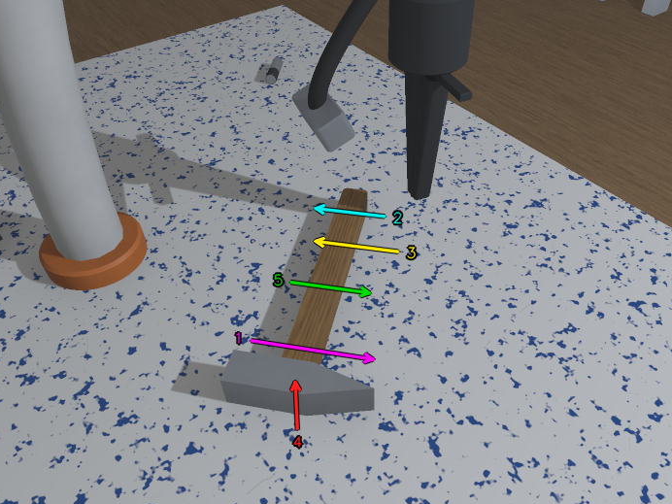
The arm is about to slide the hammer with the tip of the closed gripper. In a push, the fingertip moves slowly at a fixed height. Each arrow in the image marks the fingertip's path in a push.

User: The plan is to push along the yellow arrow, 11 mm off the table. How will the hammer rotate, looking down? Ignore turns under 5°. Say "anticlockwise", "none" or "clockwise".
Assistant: anticlockwise
